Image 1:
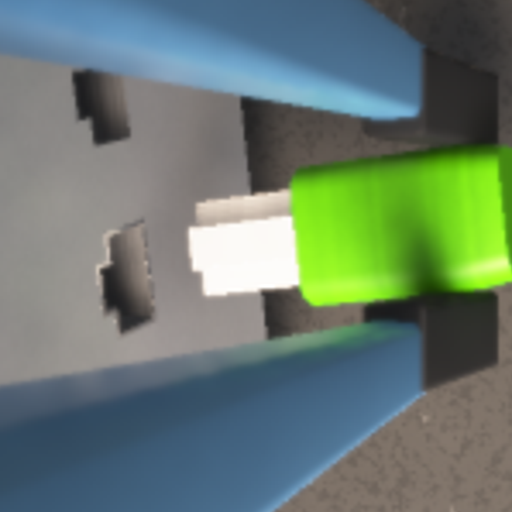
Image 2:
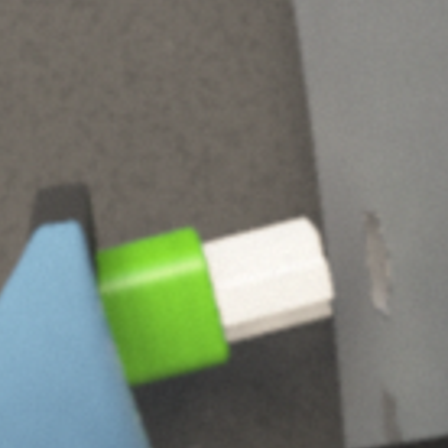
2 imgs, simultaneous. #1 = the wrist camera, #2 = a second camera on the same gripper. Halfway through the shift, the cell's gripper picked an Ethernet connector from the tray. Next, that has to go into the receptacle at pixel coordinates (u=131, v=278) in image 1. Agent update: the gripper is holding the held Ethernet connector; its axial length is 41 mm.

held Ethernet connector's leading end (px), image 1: x=214, y=248
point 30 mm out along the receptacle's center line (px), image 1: x=356, y=282
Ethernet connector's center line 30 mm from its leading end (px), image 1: x=429, y=222
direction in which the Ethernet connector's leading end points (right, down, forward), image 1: [-0.93, 0.11, 0.34]
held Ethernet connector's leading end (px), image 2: x=319, y=265
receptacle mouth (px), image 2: x=376, y=262
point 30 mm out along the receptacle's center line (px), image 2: x=136, y=296
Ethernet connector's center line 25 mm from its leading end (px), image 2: x=139, y=312
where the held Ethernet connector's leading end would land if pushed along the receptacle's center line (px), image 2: x=356, y=260
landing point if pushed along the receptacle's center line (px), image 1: x=180, y=248
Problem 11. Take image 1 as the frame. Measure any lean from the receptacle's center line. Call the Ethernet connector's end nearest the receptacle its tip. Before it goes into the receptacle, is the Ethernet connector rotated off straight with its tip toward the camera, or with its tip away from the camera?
It's rotated with its tip away from the camera.
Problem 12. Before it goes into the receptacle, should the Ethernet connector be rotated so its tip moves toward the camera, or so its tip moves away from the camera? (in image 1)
It should be rotated so its tip moves toward the camera.
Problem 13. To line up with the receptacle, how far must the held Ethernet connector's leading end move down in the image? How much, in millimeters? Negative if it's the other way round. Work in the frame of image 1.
4
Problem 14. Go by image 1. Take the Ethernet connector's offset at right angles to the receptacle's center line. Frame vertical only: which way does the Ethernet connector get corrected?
Toward the bottom
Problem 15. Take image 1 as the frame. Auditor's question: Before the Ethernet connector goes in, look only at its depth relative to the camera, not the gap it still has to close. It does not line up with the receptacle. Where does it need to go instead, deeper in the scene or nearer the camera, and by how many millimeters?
Nearer the camera, 10 mm
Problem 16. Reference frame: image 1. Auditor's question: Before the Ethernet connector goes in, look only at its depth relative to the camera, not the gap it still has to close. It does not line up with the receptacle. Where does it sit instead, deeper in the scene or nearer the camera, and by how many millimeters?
Deeper in the scene, 10 mm
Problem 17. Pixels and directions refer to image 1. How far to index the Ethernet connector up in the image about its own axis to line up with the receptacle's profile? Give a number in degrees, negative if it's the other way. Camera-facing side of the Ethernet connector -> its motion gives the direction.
-12
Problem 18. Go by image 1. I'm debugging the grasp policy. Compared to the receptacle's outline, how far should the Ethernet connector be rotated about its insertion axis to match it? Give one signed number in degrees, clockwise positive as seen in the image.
-12°
